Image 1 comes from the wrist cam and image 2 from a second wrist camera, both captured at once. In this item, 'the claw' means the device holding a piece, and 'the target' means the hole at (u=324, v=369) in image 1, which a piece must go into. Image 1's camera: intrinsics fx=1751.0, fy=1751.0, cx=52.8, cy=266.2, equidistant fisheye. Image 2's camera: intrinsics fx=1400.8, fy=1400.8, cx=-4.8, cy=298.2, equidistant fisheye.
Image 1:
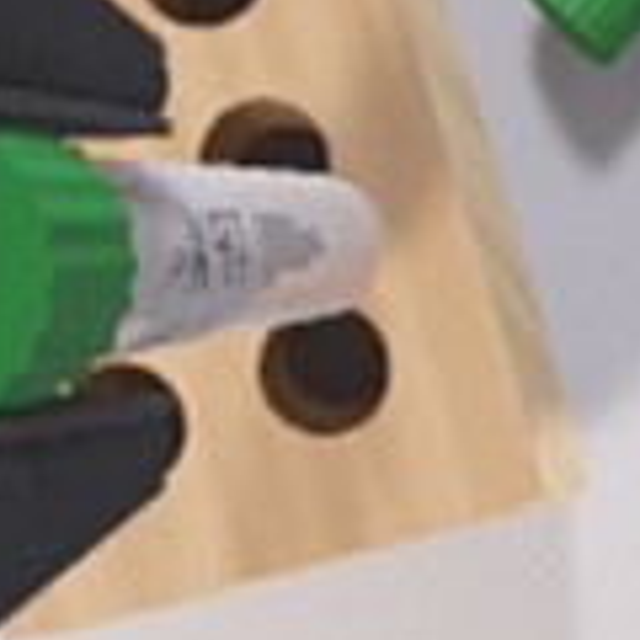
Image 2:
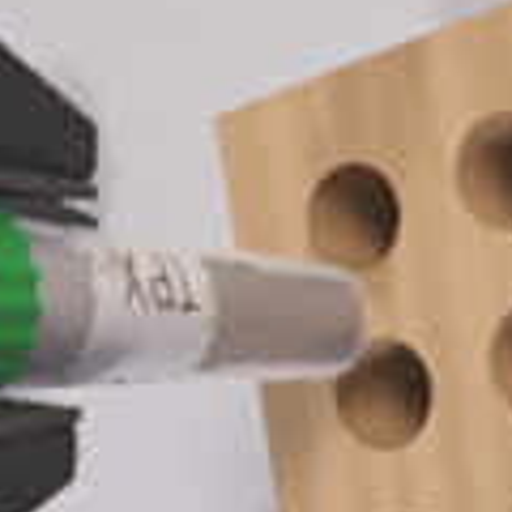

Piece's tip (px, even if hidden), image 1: (319, 245)
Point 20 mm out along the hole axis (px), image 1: (313, 381)
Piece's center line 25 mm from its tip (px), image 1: (253, 249)
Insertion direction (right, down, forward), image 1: [0.21, 0.00, 0.98]
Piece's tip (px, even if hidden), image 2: (323, 320)
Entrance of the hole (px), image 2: (352, 218)
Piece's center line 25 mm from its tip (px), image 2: (242, 316)
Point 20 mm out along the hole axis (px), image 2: (266, 207)
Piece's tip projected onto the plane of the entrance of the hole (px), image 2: (347, 321)
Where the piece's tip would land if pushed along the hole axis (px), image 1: (322, 245)
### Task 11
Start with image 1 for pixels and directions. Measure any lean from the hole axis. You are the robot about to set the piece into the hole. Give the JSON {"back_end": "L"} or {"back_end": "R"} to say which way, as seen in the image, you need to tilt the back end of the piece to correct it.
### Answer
{"back_end": "R"}
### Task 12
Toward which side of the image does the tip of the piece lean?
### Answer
Right
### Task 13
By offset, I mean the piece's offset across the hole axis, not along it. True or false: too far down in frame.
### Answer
False
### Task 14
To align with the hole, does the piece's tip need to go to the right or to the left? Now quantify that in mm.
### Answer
0 mm
